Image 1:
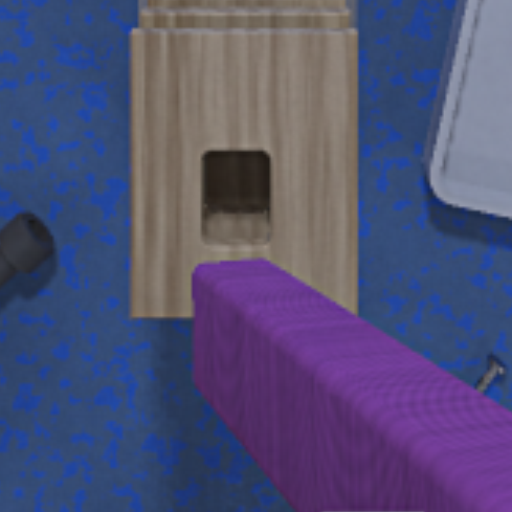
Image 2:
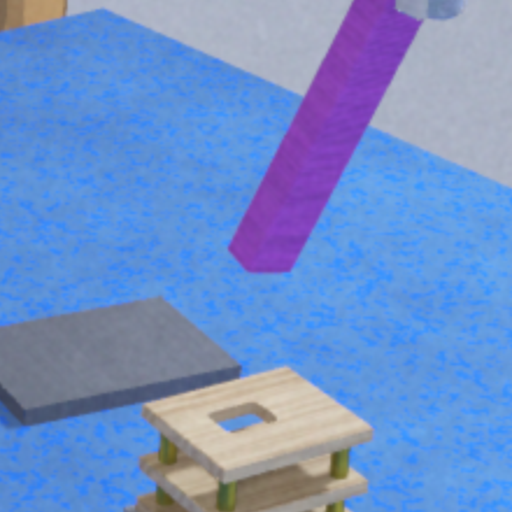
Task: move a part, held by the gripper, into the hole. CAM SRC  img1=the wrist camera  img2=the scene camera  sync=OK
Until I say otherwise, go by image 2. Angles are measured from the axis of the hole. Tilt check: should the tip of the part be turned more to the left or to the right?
right
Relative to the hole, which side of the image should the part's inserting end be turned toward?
Right
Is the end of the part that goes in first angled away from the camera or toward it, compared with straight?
away
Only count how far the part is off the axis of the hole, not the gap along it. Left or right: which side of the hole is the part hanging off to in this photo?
right
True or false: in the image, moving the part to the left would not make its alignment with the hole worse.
True
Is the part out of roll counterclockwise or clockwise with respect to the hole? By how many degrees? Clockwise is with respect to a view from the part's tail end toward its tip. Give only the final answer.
0 degrees
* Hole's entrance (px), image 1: x=236, y=199
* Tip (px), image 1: x=233, y=324
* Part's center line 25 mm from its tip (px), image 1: x=289, y=373
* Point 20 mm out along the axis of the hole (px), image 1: x=233, y=248
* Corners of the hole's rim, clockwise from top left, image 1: x=201, y=150, x=271, y=150, x=271, y=247, x=201, y=247
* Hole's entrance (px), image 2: x=242, y=416
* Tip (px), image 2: x=259, y=259
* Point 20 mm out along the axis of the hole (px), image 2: x=247, y=348
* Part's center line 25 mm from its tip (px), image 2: x=300, y=180
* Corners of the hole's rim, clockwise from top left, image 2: x=204, y=413, x=254, y=400, x=280, y=419, x=230, y=433
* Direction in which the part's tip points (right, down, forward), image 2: [-0.33, 0.81, 0.49]
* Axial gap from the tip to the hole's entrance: 46 mm
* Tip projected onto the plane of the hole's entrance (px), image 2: x=245, y=417
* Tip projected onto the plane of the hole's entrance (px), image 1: x=240, y=195
